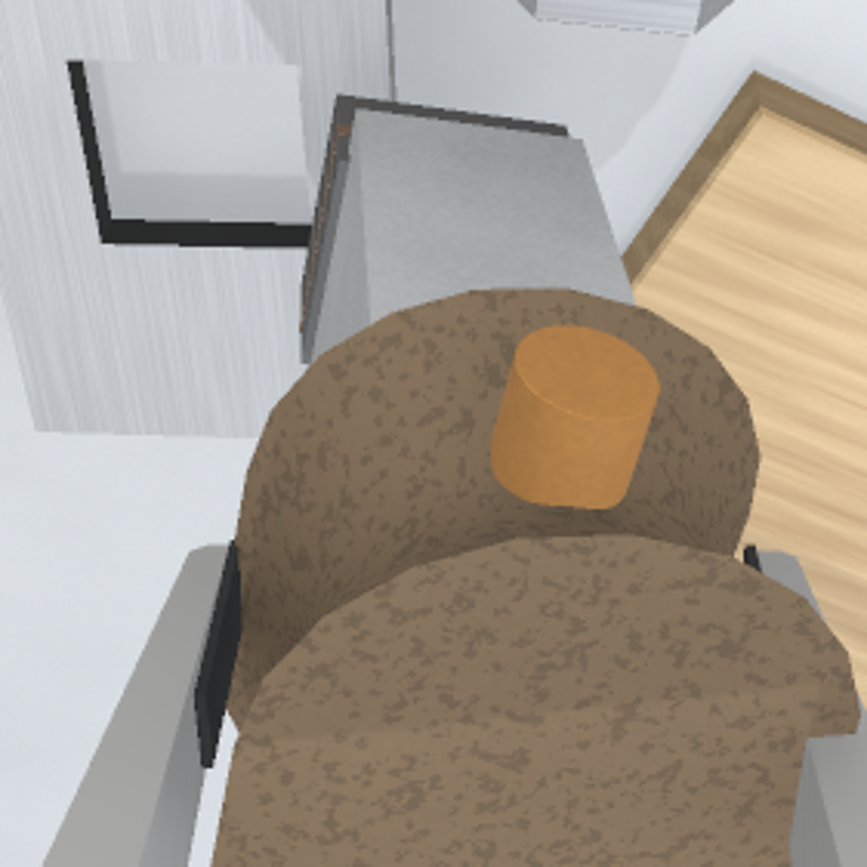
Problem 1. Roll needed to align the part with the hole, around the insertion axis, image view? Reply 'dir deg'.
ccw 13
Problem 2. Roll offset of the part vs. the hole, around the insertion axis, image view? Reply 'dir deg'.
cw 13
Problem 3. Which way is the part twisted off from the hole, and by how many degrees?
Clockwise, 13°
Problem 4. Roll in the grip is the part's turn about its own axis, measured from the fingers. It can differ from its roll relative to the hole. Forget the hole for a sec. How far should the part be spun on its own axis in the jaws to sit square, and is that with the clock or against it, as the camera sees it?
12 degrees against the clock
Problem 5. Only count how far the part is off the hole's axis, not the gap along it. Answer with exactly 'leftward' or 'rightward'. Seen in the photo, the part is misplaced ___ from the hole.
rightward
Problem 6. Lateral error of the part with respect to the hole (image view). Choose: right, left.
Right
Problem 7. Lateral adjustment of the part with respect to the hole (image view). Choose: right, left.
Left
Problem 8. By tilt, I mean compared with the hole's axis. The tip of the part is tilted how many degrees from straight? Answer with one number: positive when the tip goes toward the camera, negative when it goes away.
-6°
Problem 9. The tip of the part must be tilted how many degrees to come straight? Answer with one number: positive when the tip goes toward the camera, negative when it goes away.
+6°
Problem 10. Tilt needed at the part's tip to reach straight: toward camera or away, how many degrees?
Toward, 6°
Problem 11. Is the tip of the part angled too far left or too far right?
Too far left
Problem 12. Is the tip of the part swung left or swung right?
It's swung left.
